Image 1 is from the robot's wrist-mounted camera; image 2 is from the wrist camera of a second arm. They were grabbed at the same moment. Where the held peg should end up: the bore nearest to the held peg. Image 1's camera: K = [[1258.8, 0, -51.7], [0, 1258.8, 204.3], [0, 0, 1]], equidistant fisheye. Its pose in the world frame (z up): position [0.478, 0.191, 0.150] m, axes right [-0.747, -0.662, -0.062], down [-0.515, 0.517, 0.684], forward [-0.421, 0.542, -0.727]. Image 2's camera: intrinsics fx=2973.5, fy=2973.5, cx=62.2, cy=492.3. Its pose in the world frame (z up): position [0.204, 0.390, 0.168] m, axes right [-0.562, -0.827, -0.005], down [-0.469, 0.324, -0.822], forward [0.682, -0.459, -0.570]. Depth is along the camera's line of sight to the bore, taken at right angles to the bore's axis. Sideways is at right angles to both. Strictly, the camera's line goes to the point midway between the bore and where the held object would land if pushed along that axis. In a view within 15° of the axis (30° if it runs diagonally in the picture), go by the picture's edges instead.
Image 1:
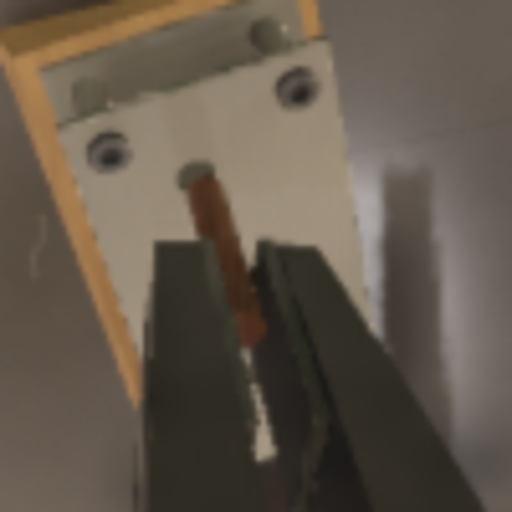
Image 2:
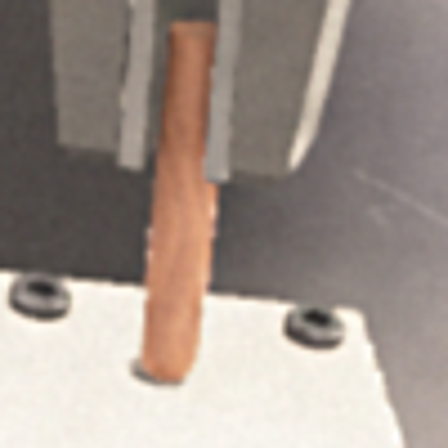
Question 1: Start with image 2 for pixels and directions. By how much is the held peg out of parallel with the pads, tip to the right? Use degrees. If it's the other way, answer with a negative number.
0

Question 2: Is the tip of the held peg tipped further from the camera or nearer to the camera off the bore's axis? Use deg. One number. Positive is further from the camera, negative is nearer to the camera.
-9

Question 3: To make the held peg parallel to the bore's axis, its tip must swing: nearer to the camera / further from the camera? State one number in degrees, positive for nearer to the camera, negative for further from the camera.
-9

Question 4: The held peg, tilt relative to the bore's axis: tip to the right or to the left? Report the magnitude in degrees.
7° right

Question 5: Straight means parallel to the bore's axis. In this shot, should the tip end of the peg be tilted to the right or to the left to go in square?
It should be tilted to the left.
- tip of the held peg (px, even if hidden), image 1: (203, 185)
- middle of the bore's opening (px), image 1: (196, 176)
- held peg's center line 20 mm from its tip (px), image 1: (226, 270)
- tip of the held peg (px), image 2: (167, 379)
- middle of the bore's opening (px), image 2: (157, 371)
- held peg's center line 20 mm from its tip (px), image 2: (188, 165)
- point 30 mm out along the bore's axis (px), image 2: (225, 71)
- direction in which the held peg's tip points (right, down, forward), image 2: [-0.08, 0.91, 0.41]
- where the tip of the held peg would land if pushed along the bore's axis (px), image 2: (166, 381)
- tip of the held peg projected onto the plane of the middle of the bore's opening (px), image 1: (203, 183)

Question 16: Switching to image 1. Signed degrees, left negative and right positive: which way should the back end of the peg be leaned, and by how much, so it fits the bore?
+4°

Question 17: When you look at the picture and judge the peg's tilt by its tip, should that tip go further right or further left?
The tip should go further left.
